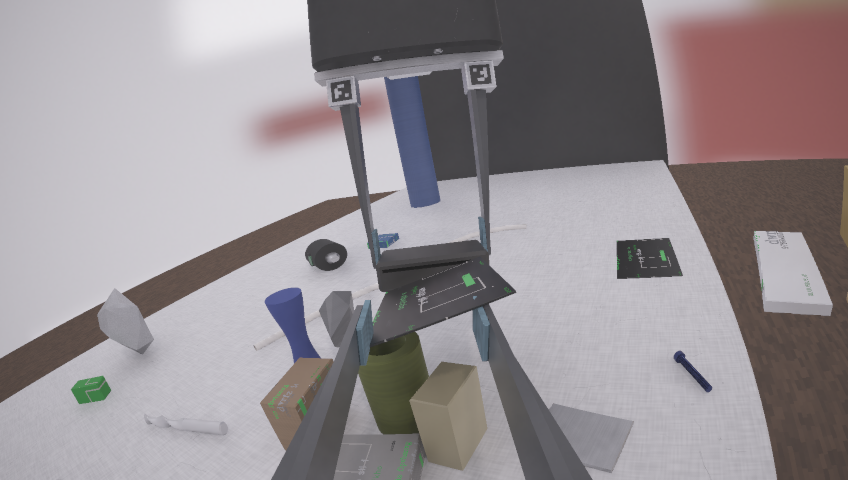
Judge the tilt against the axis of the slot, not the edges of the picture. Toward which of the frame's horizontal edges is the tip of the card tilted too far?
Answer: Toward the bottom edge
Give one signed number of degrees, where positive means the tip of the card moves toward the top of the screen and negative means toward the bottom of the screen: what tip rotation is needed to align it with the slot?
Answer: 4.8
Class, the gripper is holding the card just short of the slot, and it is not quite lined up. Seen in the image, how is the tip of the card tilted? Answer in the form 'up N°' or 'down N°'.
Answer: down 4.8°
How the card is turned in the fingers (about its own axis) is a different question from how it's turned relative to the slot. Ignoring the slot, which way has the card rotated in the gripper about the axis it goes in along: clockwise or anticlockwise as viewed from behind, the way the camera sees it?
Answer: anticlockwise
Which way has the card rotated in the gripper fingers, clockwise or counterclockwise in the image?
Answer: Counterclockwise
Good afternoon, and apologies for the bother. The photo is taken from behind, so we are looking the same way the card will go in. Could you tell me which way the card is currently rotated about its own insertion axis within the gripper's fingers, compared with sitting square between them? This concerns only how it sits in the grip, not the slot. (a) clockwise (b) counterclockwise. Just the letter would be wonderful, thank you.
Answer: b
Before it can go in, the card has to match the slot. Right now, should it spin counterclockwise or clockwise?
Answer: clockwise
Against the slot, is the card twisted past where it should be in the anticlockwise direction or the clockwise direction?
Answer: anticlockwise
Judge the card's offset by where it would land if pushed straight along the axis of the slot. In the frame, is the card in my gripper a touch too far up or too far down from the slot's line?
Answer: down
